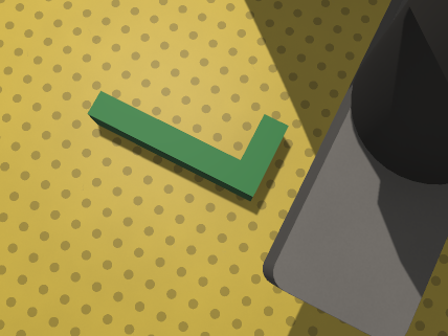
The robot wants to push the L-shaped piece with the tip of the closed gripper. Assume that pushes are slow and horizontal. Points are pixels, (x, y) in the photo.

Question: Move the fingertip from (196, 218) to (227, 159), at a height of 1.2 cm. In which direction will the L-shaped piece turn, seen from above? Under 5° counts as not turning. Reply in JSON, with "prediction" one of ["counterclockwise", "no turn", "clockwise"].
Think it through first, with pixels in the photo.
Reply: In the photo, it goes mostly up.
The center of mass is at (196, 147).
The push's line passes right of the center of mass.
Pushing up, right of the center of mass, turns it counterclockwise.
Answer: {"prediction": "counterclockwise"}
